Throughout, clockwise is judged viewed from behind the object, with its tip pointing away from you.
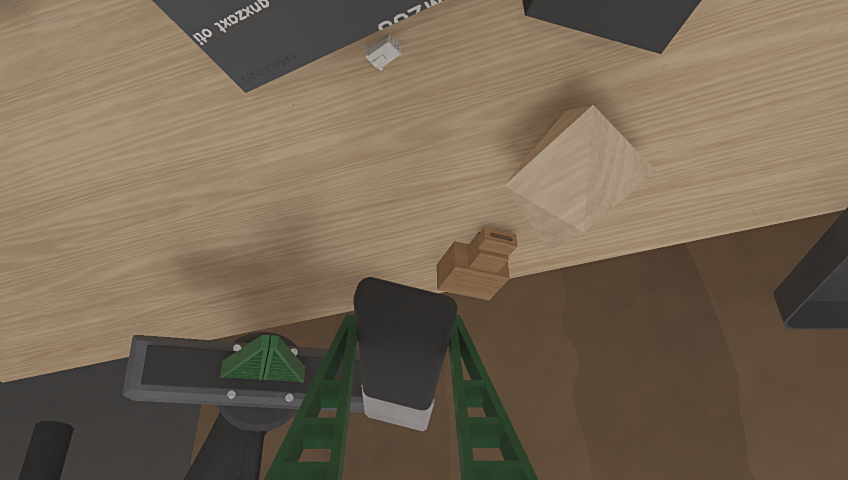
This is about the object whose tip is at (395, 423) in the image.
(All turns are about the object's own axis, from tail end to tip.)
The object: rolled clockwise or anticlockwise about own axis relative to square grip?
Clockwise
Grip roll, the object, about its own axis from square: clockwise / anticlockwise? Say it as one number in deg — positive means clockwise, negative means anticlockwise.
14
